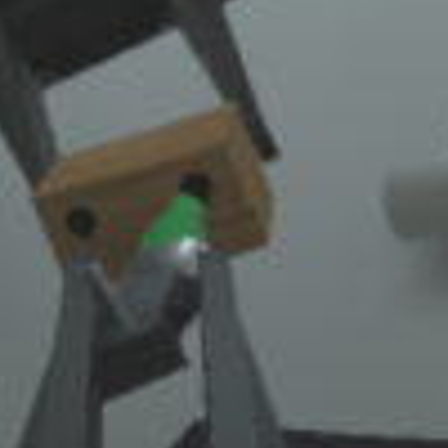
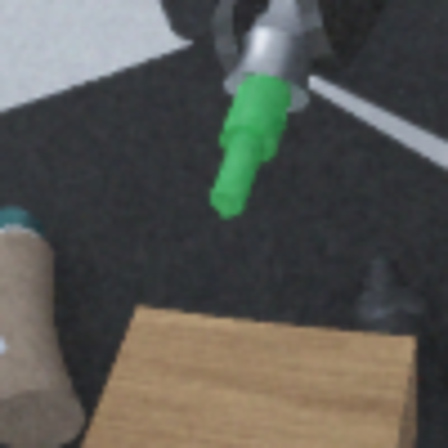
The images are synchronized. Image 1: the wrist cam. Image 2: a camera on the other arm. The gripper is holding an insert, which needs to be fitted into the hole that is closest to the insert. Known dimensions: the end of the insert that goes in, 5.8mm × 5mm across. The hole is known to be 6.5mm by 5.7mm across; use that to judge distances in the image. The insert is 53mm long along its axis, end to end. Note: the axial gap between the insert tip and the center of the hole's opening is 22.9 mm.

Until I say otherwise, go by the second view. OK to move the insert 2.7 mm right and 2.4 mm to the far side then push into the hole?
Not yet. Twist the insert 10° clockwise, as seen from its rear end. Then make that move, and push it straight in.
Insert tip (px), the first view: (186, 210)
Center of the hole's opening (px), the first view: (196, 186)
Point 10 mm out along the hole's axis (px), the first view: (190, 205)
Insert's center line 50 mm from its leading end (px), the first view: (135, 354)
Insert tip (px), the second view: (227, 203)
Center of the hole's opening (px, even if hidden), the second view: (201, 341)
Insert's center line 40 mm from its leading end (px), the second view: (286, 35)
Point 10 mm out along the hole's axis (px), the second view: (220, 285)
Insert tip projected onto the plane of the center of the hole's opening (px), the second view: (184, 325)
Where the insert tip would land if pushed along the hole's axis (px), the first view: (200, 167)
